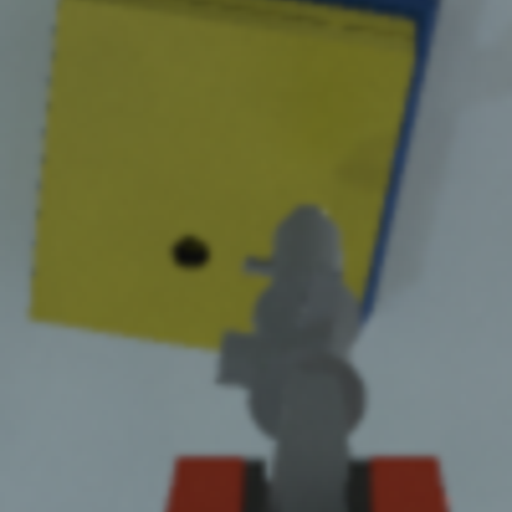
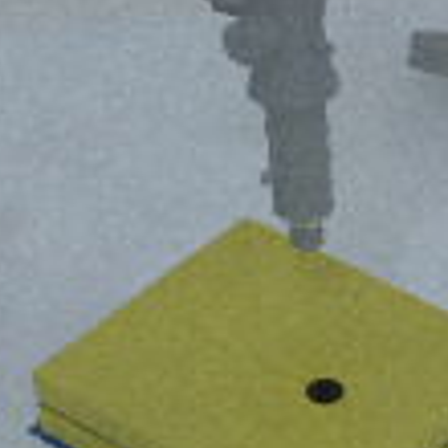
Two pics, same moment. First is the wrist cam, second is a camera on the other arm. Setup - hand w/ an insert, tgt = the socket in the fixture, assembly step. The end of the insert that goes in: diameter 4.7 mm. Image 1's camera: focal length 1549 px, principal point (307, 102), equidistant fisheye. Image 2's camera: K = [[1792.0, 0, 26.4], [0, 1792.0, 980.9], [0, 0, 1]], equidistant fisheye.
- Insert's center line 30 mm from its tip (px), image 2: (290, 54)
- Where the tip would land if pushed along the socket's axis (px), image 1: (309, 180)
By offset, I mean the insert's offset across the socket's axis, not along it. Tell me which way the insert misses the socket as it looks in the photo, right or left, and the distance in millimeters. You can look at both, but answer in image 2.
Left, 2 millimeters
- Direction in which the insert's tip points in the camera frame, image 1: [0.00, -0.38, 0.92]
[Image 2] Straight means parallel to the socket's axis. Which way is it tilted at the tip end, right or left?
right
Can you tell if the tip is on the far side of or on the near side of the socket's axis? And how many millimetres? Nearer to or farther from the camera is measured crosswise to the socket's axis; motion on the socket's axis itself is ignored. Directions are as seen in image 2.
Far side, 20 mm
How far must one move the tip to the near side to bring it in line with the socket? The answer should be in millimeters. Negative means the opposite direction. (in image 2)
+20
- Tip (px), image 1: (307, 219)
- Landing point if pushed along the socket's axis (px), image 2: (308, 299)
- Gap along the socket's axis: 10 mm
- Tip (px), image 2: (306, 243)
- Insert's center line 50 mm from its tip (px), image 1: (307, 447)
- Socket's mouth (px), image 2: (325, 391)
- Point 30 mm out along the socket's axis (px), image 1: (165, 382)
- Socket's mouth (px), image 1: (190, 253)
